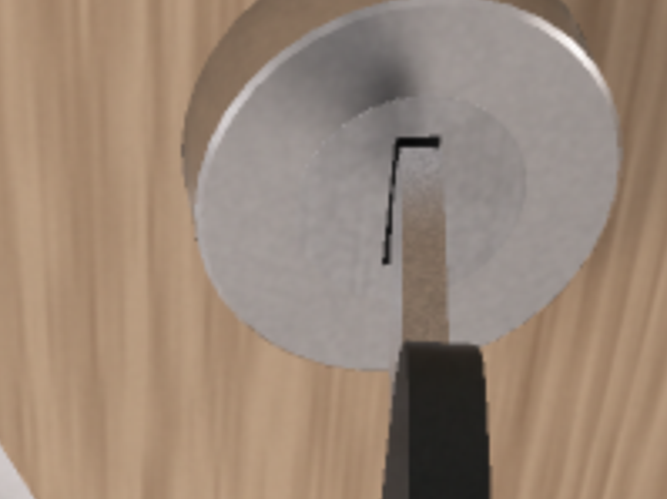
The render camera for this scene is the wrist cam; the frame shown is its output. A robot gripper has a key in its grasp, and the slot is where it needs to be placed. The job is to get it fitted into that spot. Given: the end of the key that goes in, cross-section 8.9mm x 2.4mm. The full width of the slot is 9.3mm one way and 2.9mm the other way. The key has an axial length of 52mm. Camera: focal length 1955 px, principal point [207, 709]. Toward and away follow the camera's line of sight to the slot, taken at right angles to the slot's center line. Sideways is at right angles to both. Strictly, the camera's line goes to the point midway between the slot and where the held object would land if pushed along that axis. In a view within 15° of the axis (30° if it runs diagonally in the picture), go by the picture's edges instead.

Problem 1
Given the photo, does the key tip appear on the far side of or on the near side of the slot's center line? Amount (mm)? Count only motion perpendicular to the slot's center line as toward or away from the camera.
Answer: near side, 2.6 mm
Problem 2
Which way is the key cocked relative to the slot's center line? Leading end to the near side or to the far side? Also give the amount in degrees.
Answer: far side, 5°
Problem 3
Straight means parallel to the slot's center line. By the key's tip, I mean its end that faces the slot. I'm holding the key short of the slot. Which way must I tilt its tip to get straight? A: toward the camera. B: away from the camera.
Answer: A
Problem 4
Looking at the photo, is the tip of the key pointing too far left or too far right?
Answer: It's pointing too far right.
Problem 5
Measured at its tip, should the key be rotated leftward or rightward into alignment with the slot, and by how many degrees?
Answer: Leftward, 10°
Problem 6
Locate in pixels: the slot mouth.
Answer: [410, 201]
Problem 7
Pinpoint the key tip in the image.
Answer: [414, 186]
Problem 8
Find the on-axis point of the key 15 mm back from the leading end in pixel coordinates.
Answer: [416, 330]
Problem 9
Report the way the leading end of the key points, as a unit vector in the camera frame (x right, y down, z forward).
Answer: [0.07, -0.73, 0.69]
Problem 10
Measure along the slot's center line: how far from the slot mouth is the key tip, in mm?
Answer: 2.3 mm
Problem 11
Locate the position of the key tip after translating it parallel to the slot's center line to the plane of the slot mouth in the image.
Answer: [407, 166]
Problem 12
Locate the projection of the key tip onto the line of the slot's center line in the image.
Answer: [417, 222]
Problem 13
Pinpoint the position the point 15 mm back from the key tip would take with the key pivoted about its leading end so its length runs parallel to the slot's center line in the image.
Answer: [466, 335]
